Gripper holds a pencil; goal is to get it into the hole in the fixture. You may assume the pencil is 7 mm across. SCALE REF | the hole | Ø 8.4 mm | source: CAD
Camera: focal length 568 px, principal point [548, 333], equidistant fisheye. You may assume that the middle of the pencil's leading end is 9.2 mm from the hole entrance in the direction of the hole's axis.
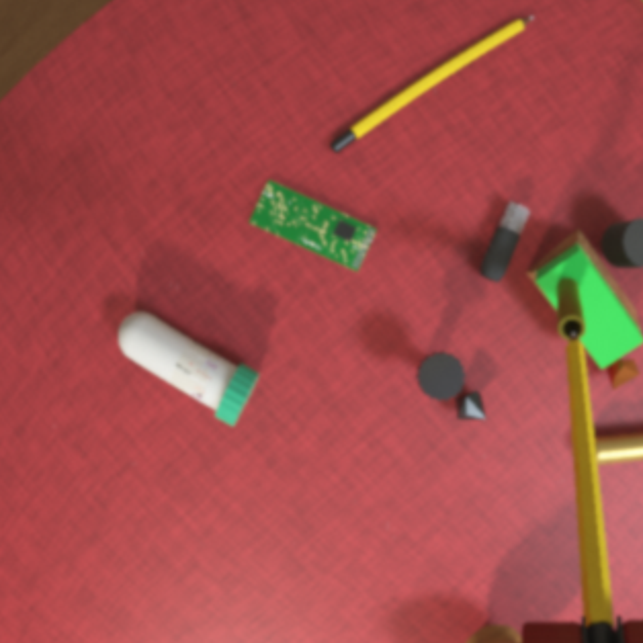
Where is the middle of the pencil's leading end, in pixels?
[573, 333]

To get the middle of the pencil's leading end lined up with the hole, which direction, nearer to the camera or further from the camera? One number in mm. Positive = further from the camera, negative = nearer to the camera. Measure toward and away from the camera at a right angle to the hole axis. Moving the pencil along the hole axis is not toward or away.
1.5

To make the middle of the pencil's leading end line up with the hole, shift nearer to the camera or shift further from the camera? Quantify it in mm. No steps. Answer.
further, 1.5 mm

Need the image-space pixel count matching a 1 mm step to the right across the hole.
2.4

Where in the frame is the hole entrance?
[572, 328]

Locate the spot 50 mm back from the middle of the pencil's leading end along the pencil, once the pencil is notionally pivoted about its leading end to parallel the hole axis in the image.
[579, 389]

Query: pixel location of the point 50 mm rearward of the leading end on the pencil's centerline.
[580, 411]

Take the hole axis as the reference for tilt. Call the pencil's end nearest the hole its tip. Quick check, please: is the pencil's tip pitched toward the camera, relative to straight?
Yes

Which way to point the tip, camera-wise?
Away from the camera.

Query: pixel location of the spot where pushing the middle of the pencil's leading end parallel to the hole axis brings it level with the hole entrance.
[572, 325]

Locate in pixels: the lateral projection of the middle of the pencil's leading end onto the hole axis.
[573, 336]

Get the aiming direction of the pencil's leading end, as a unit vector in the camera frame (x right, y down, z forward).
[-0.01, -0.52, 0.86]

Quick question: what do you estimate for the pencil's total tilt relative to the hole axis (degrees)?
10°
